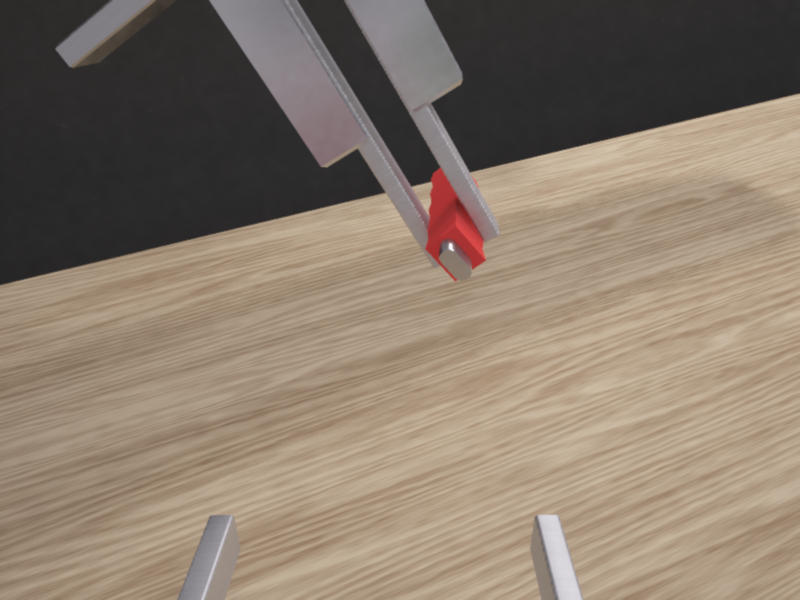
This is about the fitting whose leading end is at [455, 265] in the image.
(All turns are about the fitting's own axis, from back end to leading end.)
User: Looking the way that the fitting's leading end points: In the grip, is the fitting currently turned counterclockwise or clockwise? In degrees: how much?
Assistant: 9 degrees clockwise

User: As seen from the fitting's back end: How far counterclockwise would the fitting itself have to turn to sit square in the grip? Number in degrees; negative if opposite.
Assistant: +9

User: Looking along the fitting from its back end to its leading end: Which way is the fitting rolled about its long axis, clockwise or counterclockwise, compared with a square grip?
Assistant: clockwise
